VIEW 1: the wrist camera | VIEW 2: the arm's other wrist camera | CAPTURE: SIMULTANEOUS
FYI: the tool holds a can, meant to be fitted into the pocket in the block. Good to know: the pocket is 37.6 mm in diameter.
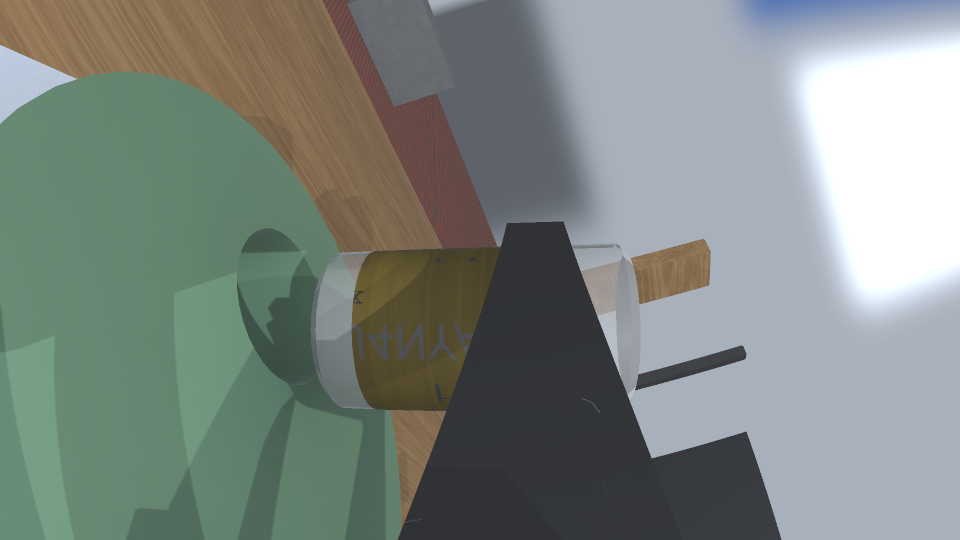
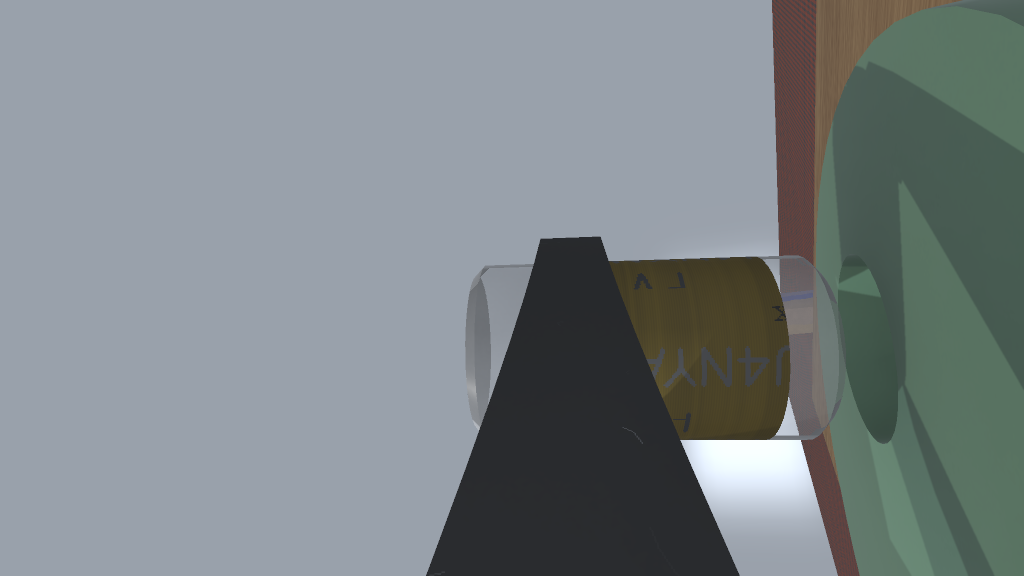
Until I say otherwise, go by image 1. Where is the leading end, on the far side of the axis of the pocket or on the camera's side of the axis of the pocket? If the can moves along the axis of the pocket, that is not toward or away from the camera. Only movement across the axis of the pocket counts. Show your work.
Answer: Image 1: leading end at (338, 330), pocket at (286, 305)
Image 2: leading end at (806, 345), pocket at (863, 346)
Let g be the gap along the axis, d the offset away from image 1's camera, and s the offset downward in image 1
s ≈ 8.5 mm
In image 1 it looks 10.1 mm out along the axis: 0.86 g + 0.51 d - 0.02 s = 10.1
In image 2 it looks -1.0 mm across the axis (down is positive): -1.0 d - 0.03 s = -1.0
Solving: g = 11.5 mm, d = 0.7 mm
Answer: far side
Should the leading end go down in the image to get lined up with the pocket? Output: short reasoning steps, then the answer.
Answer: Leading end at (338, 330), pocket at (286, 305)
Gap along the axis ≈ 11.5 mm
Pushed straight in, it lands at (297, 340)
Its miss has a component of 36.5 px down in the image
Scale that way ≈ 4.27 px/mm
Offset = 36.5 / 4.27 = 8.5 mm
Answer: no
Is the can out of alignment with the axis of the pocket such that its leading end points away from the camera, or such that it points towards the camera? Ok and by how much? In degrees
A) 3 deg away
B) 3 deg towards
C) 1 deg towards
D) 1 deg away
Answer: B
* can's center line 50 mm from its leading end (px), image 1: (563, 327)
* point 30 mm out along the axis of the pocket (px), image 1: (402, 273)
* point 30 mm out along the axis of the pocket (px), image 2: (706, 358)
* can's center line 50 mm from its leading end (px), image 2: (546, 349)
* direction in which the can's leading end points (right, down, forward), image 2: [0.99, -0.03, -0.11]
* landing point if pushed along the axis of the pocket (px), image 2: (874, 340)
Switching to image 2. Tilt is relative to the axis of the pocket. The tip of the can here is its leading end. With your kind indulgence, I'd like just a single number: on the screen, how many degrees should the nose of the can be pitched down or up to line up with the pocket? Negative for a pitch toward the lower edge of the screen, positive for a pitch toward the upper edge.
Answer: +4°
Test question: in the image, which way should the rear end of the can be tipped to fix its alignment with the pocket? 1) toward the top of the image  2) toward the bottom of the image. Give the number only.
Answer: 2
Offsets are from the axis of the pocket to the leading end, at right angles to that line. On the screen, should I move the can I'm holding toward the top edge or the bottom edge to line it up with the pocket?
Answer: bottom
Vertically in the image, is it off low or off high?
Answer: High
